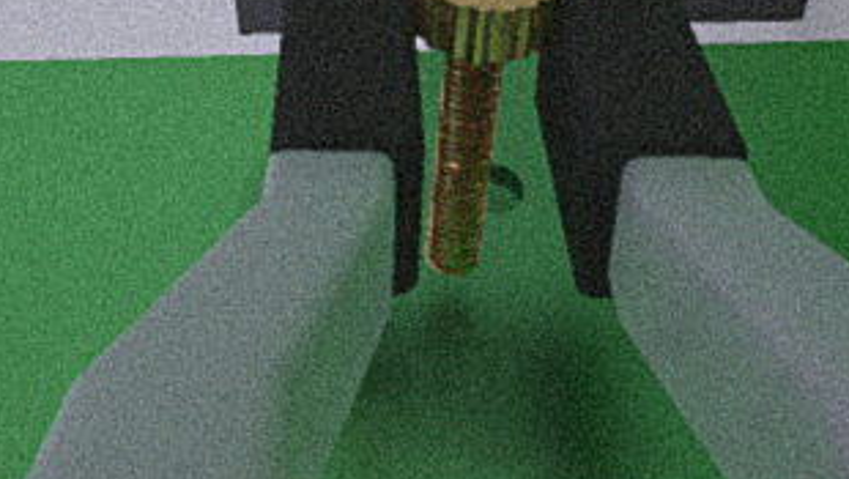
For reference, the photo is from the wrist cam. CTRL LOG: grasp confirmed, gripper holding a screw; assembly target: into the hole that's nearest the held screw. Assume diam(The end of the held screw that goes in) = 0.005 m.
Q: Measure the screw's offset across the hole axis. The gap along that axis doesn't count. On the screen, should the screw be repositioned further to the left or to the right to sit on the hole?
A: It should be repositioned further to the right.
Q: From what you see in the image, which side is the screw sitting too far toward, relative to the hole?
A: The left
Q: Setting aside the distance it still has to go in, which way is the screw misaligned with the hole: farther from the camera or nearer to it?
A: Nearer
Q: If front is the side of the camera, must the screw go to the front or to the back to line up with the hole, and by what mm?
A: To the back, 11.1 mm.
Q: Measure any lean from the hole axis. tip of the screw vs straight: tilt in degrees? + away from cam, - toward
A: -15.7°
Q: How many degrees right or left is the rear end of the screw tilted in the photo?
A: 2.5° right.
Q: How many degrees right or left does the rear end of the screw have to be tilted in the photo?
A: 2.5° left.
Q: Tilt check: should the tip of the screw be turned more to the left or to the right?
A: right
